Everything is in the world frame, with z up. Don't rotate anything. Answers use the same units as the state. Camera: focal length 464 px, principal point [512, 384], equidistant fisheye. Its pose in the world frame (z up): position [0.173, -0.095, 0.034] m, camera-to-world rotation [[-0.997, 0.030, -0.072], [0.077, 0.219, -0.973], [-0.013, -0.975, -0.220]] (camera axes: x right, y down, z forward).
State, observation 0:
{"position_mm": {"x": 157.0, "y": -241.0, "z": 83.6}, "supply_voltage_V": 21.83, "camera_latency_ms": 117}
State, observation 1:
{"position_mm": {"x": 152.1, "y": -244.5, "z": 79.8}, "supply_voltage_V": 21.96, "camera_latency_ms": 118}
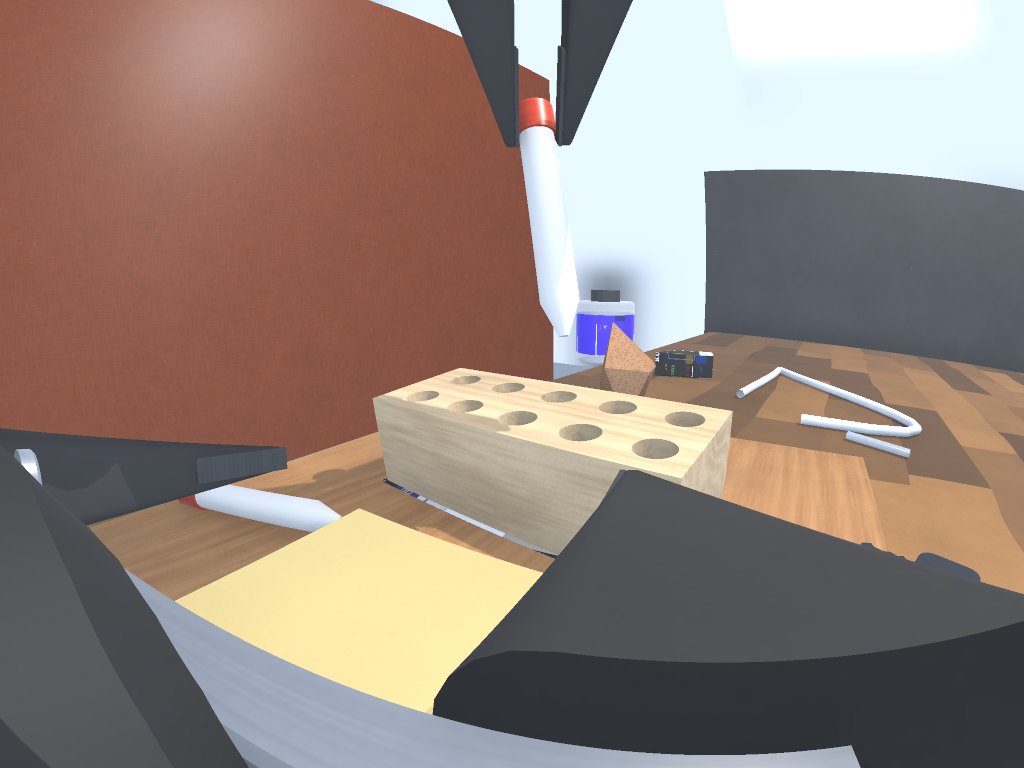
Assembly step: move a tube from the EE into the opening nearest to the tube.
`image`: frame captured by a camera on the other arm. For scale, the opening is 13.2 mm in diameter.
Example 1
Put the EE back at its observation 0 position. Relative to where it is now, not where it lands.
{"x": 4.9, "y": 3.5, "z": 3.8}
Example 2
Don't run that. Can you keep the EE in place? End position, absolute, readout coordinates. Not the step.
{"x": 152.1, "y": -244.5, "z": 79.8}
